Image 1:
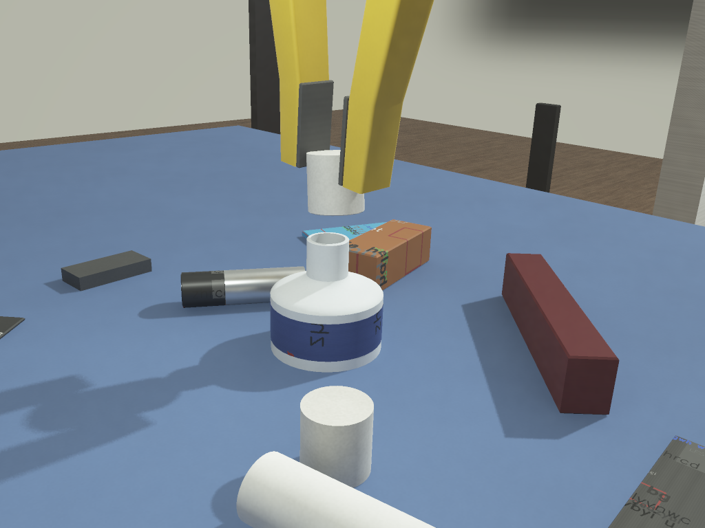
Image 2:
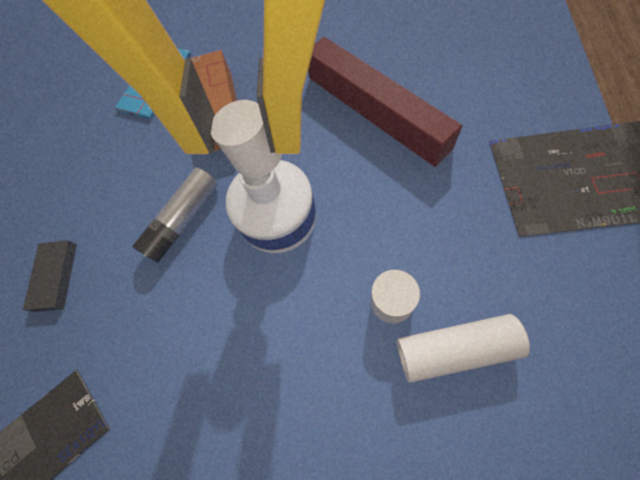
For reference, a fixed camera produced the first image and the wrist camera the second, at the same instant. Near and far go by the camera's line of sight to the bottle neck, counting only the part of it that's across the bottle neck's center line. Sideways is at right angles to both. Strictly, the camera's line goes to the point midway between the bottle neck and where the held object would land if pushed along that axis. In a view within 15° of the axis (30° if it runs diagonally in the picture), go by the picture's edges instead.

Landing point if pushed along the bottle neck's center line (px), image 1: (335, 240)
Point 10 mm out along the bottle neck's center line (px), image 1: (328, 210)
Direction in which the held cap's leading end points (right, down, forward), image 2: [0.20, 0.39, 0.90]
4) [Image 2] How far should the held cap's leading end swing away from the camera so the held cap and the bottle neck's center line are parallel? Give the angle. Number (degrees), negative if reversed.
4
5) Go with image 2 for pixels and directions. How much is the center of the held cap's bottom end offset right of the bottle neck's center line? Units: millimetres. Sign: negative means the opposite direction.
3.3
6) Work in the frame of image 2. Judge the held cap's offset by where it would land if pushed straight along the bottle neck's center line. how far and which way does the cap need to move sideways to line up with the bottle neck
3.3 mm left
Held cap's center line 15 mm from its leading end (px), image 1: (335, 165)
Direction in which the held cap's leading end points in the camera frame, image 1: [0.01, 0.97, 0.25]
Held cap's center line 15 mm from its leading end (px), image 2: (242, 130)
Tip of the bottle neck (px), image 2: (256, 173)
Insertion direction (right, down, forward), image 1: [-0.03, 0.94, 0.35]
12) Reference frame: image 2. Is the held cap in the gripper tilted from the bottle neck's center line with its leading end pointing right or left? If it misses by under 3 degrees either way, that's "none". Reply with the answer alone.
Right
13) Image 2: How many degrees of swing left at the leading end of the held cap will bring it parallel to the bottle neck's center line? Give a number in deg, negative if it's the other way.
4
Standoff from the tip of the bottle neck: 10.5 mm
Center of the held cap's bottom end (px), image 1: (336, 211)
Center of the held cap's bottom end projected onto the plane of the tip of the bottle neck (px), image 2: (264, 172)
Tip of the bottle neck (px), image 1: (328, 238)
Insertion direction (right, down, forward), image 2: [0.10, 0.36, 0.93]
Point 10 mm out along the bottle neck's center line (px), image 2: (249, 159)
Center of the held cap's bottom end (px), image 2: (258, 157)
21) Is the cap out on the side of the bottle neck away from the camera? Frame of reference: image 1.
No
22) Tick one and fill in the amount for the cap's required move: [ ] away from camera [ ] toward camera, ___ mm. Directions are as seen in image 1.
Away from camera, 2.4 mm
